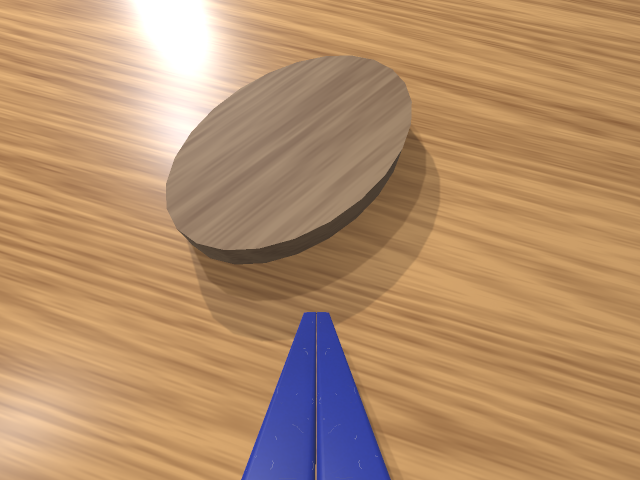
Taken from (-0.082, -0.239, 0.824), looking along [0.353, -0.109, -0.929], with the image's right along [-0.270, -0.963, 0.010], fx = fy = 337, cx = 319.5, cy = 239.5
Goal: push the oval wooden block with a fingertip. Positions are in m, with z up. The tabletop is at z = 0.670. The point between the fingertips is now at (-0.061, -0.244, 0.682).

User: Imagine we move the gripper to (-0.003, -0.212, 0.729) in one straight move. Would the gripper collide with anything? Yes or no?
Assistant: No

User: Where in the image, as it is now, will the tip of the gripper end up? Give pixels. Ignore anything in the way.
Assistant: (178, 155)

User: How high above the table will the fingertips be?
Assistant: 0.059 m
